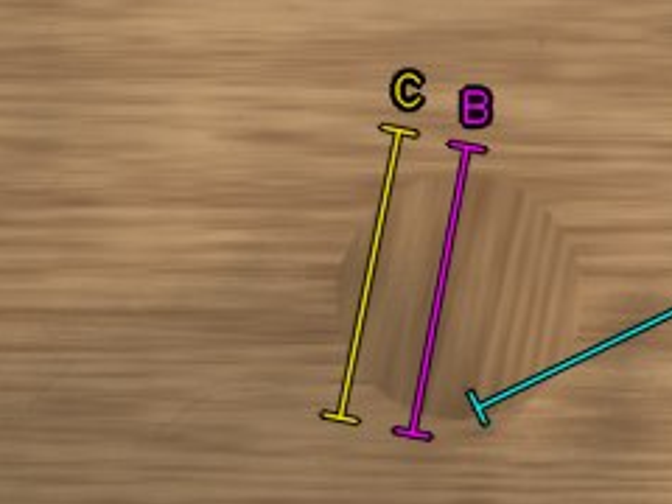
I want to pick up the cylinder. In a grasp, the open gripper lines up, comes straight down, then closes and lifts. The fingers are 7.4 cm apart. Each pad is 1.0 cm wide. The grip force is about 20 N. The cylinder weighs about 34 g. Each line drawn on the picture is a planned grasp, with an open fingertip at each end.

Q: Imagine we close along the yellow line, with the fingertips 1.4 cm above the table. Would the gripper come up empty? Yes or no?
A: Yes
